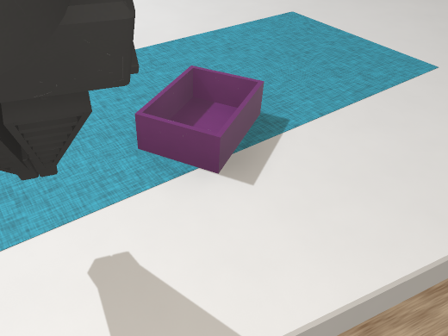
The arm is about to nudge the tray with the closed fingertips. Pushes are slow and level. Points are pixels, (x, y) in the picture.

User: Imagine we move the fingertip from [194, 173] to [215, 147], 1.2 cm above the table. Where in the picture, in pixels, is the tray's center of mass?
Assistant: [203, 118]

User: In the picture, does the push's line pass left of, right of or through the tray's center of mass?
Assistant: Right of it

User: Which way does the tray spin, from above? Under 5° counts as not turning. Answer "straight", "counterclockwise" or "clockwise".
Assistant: counterclockwise
